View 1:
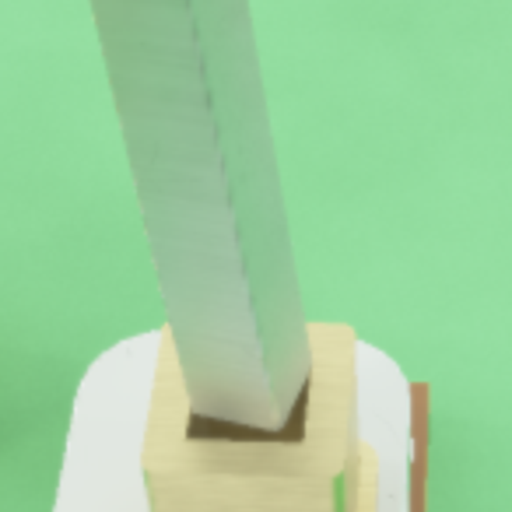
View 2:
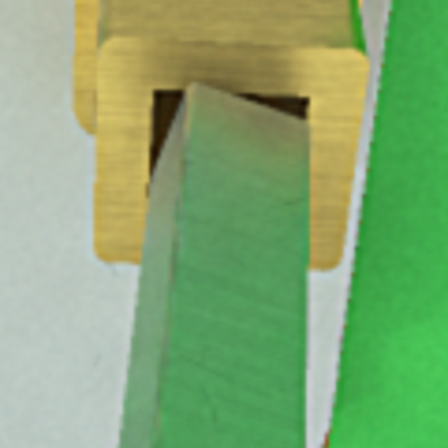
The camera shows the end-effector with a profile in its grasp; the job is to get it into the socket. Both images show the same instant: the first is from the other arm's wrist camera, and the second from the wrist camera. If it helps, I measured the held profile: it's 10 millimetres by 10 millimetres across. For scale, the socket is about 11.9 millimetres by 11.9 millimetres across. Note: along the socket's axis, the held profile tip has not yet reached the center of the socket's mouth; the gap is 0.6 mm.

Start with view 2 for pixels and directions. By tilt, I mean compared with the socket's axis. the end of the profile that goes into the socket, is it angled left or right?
right
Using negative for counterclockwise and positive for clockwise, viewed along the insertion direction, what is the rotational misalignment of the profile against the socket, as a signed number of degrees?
+16°
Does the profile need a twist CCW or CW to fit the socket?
It needs a 16° twist CCW.
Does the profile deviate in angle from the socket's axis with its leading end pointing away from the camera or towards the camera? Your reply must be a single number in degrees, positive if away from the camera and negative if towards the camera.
1
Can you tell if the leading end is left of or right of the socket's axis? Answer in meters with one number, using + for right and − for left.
0.0003
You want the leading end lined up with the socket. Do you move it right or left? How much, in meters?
Left, 0.0003 m
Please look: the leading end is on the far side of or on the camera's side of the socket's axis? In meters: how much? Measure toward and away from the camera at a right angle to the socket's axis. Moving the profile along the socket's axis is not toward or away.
Camera's side, 0.0009 m
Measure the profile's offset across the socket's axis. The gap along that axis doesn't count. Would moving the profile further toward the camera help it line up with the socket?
No
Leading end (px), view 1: [252, 385]
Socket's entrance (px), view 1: [249, 395]
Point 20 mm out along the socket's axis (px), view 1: [235, 257]
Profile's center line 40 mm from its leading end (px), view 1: [188, 86]
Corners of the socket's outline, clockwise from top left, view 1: [198, 349], [312, 353], [303, 443], [184, 439]
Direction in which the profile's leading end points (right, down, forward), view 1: [0.07, 0.66, 0.74]
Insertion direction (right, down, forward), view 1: [-0.01, 0.66, 0.75]
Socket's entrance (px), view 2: [226, 160]
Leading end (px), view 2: [229, 155]
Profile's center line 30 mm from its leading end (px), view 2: [212, 404]
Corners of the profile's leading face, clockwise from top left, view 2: [190, 79], [314, 123], [267, 225], [147, 185]
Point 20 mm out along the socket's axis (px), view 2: [236, 318]
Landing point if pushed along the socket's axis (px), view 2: [229, 150]
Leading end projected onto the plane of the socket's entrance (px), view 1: [252, 389]
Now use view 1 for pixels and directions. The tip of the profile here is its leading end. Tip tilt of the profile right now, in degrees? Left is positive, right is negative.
-4°
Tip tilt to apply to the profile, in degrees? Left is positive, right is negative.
+4°
